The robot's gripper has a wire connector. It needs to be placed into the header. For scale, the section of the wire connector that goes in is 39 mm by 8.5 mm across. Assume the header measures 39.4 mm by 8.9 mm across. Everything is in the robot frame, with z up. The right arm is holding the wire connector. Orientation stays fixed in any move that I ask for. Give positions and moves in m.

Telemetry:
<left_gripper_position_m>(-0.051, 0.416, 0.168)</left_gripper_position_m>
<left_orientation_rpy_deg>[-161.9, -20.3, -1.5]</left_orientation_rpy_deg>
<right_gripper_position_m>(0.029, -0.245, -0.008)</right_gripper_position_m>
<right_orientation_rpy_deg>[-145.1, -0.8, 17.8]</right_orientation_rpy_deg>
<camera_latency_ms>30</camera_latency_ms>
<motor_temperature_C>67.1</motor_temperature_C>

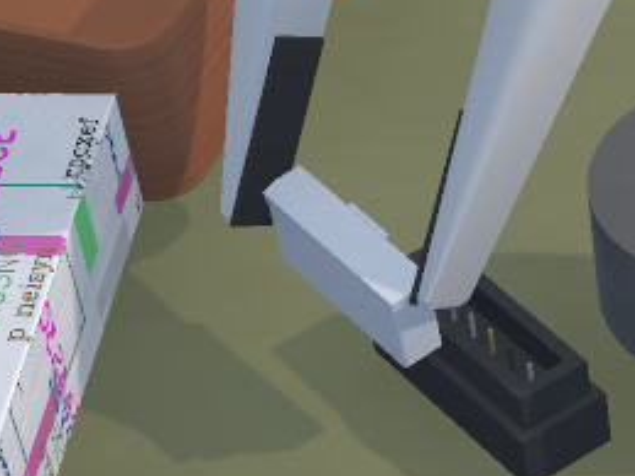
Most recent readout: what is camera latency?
30 ms

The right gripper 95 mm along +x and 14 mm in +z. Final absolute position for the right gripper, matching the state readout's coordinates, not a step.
(0.124, -0.245, 0.006)
